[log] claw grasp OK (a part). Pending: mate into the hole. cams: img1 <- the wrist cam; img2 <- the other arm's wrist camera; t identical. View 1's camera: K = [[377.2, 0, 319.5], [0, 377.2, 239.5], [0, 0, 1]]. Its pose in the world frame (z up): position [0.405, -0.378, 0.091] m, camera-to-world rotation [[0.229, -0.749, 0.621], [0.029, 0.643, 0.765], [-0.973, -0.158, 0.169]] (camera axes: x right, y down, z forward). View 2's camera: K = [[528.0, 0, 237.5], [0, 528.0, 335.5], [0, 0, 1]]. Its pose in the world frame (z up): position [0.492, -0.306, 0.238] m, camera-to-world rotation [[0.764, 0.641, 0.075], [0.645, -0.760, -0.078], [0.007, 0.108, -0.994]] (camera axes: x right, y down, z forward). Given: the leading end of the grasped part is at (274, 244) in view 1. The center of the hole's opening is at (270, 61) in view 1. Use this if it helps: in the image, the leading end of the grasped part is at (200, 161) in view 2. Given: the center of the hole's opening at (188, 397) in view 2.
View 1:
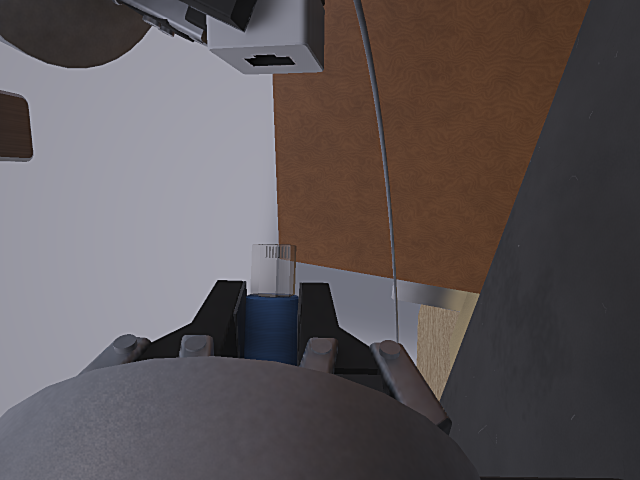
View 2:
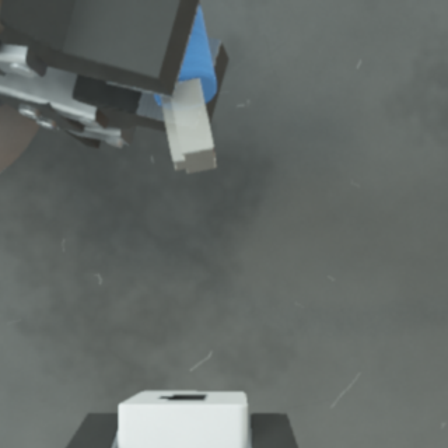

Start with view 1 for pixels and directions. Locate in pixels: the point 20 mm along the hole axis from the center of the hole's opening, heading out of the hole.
(270, 138)
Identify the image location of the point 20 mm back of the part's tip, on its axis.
(272, 312)
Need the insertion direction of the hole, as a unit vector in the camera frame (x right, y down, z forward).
[0.02, -0.99, -0.17]
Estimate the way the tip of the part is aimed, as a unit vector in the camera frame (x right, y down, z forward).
[0.03, -1.00, 0.04]
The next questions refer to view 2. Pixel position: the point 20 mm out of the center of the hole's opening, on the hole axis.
(188, 303)
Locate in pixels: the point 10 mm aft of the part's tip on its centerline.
(190, 116)
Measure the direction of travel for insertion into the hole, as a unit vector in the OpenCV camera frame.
[0.00, 1.00, 0.00]
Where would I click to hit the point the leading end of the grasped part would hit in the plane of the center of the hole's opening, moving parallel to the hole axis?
(199, 397)
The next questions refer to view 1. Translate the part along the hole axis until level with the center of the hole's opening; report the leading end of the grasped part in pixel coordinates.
(273, 64)
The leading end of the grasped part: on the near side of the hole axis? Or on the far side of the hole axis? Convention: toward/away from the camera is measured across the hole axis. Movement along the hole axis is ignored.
far side
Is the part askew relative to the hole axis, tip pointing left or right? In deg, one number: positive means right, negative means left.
2
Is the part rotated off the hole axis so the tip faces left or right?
right
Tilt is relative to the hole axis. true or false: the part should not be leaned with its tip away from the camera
true
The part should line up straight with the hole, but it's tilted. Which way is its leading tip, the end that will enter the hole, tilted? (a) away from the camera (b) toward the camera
a
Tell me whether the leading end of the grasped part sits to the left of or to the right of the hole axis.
right
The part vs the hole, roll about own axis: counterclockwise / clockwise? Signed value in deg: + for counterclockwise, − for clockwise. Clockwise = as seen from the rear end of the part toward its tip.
0
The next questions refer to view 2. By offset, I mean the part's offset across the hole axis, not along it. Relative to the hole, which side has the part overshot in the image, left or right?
Right
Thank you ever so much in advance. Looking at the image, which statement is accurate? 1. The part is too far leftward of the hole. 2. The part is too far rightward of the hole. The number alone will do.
2
